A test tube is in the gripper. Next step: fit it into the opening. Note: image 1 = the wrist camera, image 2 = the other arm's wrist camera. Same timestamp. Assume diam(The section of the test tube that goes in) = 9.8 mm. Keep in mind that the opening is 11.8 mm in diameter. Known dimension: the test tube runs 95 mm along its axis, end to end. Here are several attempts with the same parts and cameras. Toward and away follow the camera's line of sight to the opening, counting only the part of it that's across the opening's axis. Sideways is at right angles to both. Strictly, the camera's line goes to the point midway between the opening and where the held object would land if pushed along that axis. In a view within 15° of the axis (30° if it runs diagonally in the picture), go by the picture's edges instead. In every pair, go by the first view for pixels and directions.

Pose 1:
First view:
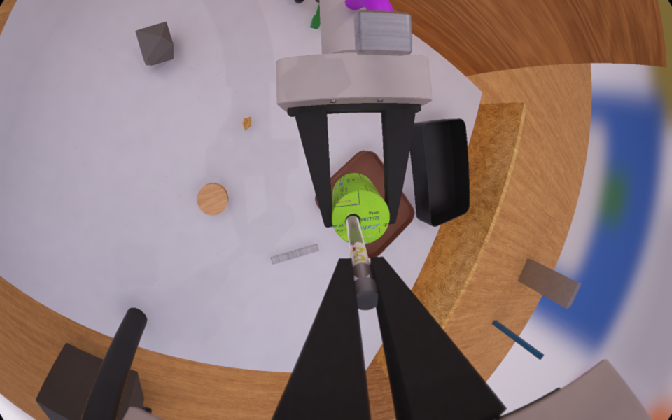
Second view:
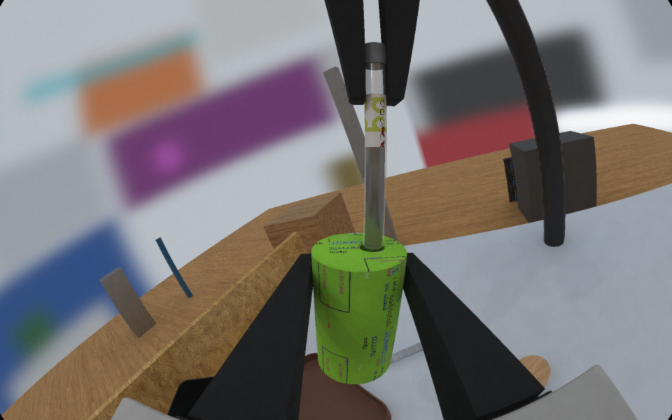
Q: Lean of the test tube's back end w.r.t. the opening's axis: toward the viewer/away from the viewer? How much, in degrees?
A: 0°

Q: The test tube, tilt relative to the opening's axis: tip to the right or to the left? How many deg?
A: 0°

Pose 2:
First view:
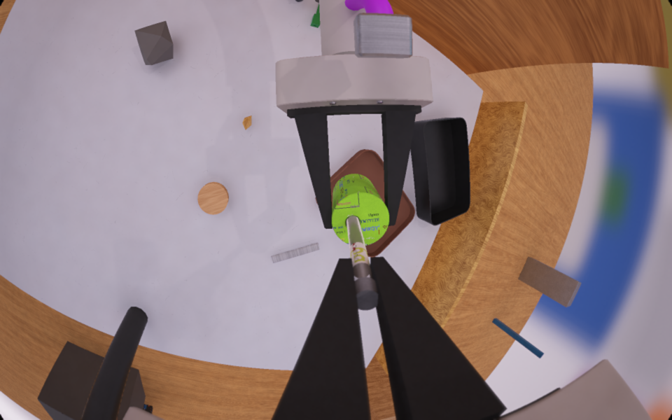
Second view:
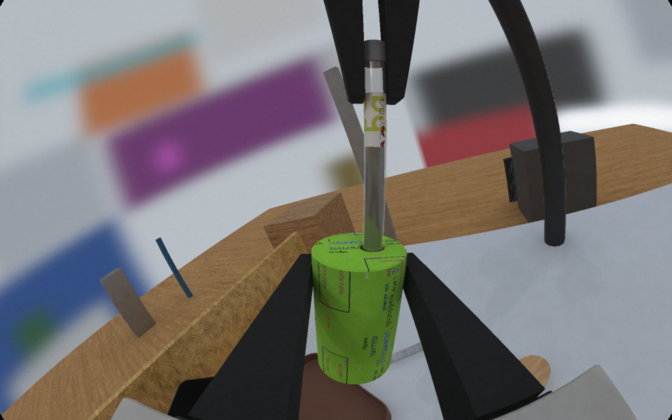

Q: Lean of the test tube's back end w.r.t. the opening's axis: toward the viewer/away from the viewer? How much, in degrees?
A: toward, 1°

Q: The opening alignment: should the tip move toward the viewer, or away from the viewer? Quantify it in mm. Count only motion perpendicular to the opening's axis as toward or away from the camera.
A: away, 1.6 mm

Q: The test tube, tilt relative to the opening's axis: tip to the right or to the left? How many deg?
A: 0°

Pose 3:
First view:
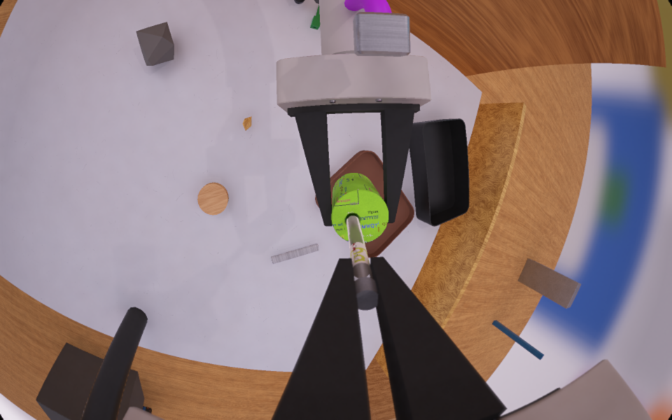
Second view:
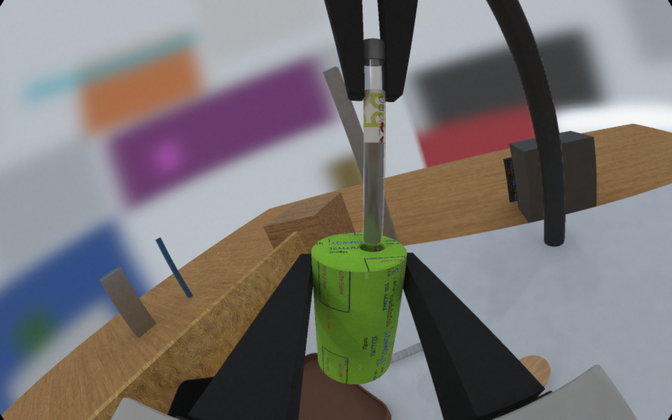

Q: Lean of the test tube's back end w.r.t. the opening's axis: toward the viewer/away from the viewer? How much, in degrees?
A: 0°

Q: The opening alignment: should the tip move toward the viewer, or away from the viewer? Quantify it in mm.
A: 0.0 mm

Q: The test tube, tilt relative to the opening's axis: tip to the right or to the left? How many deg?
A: 0°

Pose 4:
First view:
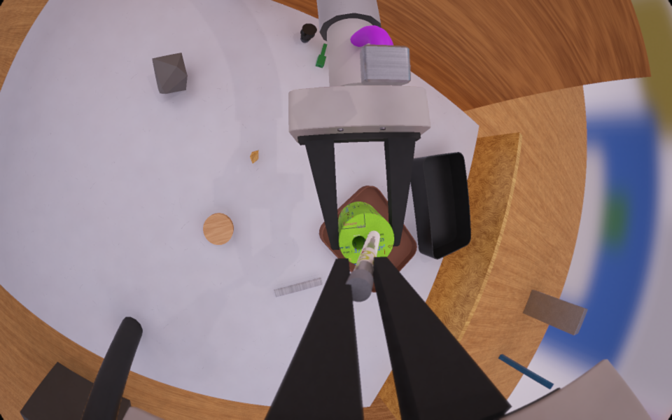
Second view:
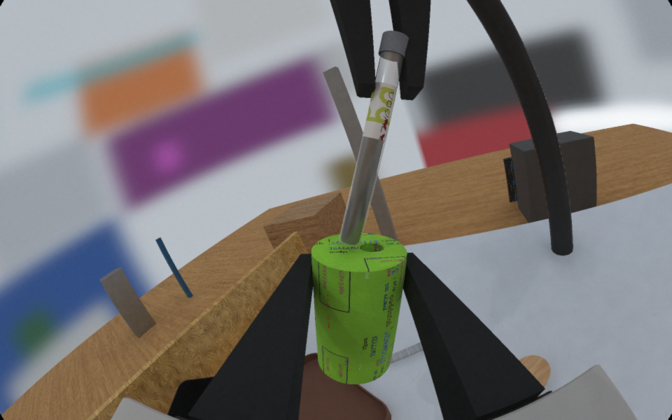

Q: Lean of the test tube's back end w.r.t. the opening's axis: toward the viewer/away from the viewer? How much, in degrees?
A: toward, 6°

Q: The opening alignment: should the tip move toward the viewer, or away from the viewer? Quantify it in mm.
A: away, 1.6 mm

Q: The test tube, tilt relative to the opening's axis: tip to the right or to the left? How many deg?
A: right, 11°
